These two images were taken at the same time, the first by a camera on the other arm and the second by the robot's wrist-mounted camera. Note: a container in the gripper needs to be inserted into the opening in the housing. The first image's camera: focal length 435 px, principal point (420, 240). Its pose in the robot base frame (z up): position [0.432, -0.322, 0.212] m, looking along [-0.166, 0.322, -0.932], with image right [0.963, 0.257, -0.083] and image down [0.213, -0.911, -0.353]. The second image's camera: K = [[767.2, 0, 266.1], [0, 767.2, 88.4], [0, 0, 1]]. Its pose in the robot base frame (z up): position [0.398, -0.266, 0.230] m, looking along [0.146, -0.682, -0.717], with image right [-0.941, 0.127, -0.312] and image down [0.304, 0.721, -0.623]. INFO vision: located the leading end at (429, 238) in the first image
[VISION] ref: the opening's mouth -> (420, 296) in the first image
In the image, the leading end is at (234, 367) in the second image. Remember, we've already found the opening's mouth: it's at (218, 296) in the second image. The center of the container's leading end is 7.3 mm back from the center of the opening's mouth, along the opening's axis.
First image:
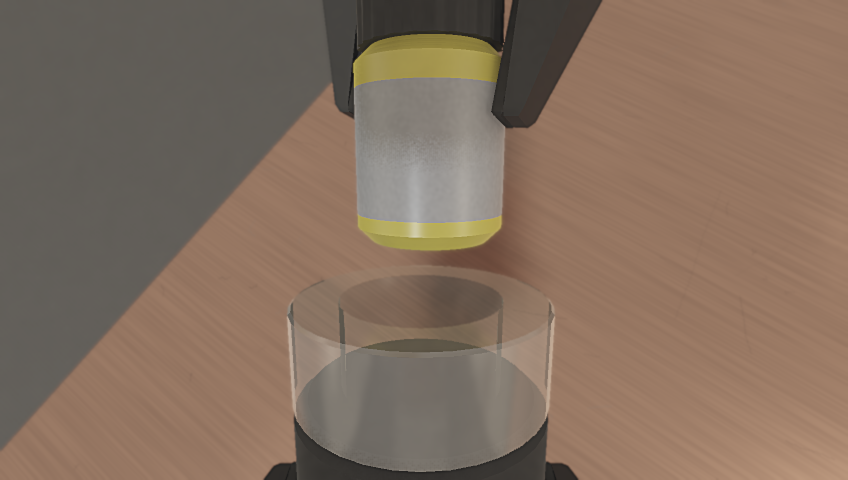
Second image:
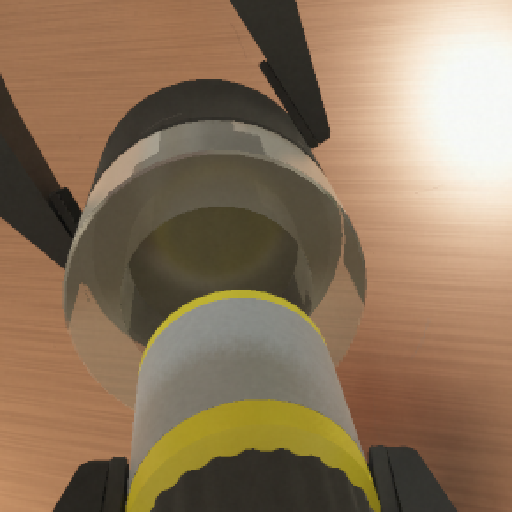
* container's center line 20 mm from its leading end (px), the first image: (429, 94)
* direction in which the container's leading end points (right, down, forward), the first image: [0.00, 0.98, 0.19]
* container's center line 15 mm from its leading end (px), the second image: (245, 462)
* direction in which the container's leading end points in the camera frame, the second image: [-0.11, -0.22, 0.97]
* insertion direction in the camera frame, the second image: [-0.11, -0.22, 0.97]
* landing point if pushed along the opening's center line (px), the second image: (230, 331)
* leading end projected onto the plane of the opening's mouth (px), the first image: (429, 286)
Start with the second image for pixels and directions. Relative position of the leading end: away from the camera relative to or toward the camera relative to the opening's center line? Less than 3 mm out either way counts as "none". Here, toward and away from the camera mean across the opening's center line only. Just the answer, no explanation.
away
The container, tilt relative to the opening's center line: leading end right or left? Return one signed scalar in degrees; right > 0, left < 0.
0
